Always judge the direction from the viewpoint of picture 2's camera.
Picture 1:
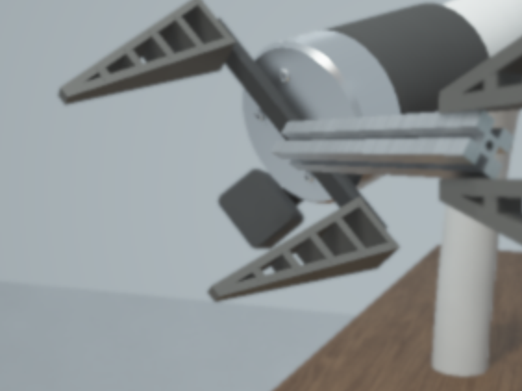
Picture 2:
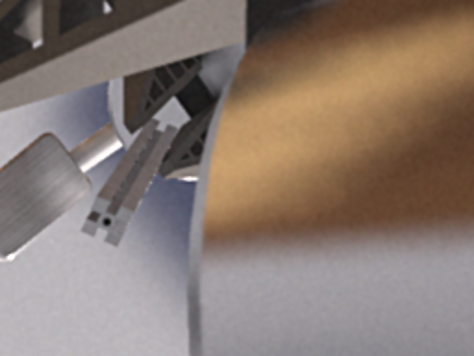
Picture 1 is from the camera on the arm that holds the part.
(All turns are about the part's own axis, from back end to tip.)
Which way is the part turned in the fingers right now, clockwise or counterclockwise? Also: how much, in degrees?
counterclockwise, 30°
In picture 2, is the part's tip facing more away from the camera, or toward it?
toward
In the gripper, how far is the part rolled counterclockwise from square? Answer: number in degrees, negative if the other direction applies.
+30
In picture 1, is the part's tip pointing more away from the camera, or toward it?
away
